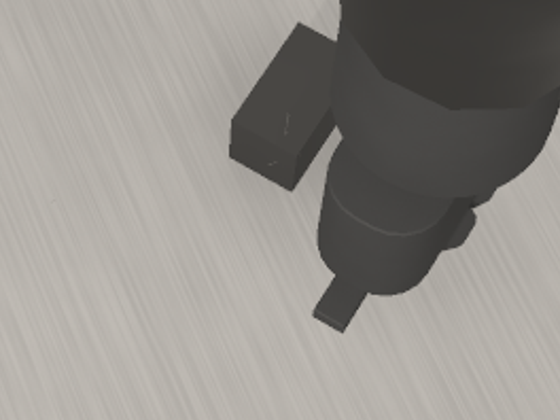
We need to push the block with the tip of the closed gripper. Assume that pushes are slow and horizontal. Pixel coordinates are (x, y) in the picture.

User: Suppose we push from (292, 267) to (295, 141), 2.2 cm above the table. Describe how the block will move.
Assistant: It slides along with almost no turn.

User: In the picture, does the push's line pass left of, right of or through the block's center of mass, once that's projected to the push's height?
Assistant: Through it

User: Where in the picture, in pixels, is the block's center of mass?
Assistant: (295, 107)

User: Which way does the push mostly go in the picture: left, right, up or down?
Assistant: up
